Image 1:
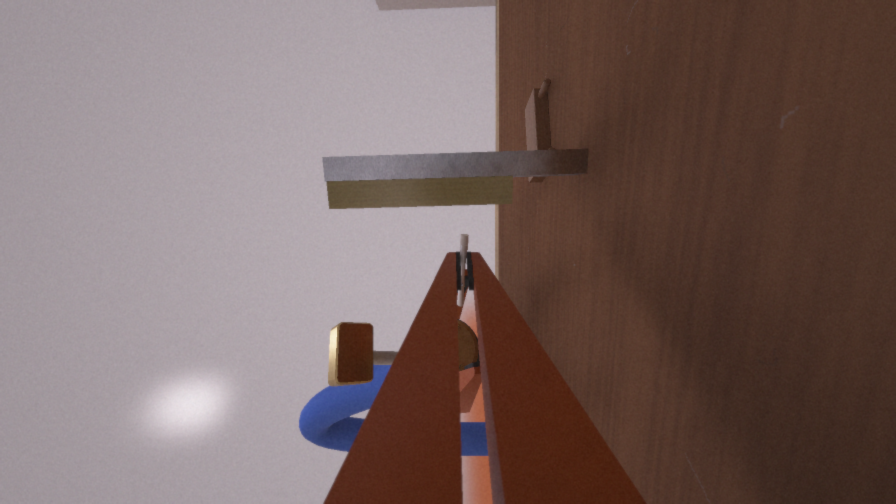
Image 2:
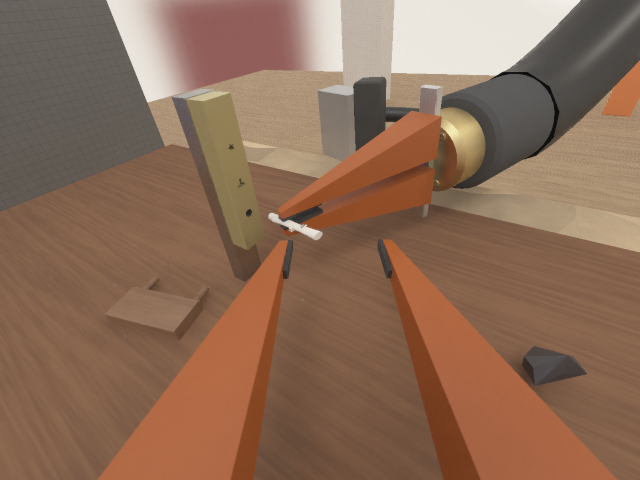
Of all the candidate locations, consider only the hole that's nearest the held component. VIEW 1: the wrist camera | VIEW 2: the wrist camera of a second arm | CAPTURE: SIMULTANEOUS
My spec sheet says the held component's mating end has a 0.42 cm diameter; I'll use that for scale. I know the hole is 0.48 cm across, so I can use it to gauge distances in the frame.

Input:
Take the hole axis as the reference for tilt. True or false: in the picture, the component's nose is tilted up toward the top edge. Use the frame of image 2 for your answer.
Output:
True
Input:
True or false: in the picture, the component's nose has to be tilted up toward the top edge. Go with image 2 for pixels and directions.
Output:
False
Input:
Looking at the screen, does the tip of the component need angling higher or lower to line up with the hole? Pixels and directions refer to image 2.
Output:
Lower
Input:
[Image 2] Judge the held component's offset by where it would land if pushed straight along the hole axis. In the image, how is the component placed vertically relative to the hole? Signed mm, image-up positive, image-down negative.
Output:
+2.5 mm
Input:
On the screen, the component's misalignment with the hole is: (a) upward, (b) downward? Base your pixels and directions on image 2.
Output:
(a) upward
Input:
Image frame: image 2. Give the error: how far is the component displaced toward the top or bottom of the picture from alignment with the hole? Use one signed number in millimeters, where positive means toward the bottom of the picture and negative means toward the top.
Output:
-2.5 mm
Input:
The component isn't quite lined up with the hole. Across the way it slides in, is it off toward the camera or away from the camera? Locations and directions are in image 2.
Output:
away
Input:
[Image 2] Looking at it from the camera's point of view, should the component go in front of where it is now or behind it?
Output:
front
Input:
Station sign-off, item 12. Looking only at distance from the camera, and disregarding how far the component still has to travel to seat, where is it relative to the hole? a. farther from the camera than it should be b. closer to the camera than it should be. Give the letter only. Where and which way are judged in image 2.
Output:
a
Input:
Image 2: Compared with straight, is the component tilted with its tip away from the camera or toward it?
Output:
It's tilted with its tip away from the camera.
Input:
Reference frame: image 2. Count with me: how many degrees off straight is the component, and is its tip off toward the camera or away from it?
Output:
9 degrees, away from the camera.
